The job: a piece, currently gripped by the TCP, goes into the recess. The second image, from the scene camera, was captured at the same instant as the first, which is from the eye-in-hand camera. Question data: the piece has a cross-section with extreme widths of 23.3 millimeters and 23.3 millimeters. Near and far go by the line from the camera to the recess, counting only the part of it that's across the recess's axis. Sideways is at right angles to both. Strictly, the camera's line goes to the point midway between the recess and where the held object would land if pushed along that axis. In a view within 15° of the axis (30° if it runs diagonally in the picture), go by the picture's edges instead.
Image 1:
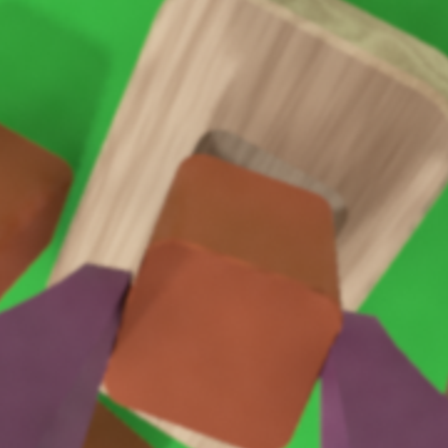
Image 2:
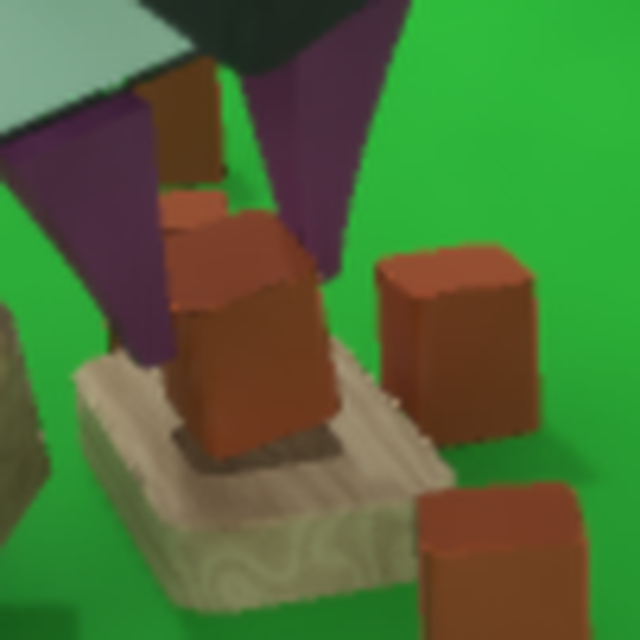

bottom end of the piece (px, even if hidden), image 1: (235, 243)
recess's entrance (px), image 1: (248, 220)
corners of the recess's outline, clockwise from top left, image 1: (208, 118), (358, 203), (285, 314), (152, 235)
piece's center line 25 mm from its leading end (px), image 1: (220, 338)
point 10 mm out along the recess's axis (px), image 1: (227, 257)
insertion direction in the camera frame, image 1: [0.37, -0.39, 0.84]
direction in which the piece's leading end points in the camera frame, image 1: [0.14, -0.28, 0.95]
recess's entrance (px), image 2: (256, 441)
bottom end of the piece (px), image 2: (254, 403)
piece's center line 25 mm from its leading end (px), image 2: (227, 273)
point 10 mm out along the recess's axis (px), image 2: (252, 382)
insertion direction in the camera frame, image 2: [0.01, 0.92, 0.38]
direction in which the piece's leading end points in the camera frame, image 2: [0.07, 0.79, 0.61]
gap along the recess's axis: 6.4 mm
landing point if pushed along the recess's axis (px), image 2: (257, 441)
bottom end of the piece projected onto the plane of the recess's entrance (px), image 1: (248, 220)
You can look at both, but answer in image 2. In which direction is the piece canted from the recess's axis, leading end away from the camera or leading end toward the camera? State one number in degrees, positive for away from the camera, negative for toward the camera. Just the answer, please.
15
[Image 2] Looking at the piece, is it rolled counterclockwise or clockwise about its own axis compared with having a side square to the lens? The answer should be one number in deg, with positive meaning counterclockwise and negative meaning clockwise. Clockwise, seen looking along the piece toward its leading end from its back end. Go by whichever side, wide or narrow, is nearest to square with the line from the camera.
16
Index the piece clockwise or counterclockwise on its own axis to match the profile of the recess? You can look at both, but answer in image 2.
clockwise
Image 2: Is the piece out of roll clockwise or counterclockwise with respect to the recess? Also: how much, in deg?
counterclockwise, 7 deg
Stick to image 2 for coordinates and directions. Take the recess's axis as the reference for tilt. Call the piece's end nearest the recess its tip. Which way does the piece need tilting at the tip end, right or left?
Left
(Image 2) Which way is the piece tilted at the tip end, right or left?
Right
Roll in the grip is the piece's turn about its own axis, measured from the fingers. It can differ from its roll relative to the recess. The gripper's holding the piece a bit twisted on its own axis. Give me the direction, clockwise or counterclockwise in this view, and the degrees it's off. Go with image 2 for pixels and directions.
Clockwise, 11°
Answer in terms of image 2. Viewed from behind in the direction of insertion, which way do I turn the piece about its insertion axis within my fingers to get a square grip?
Anticlockwise
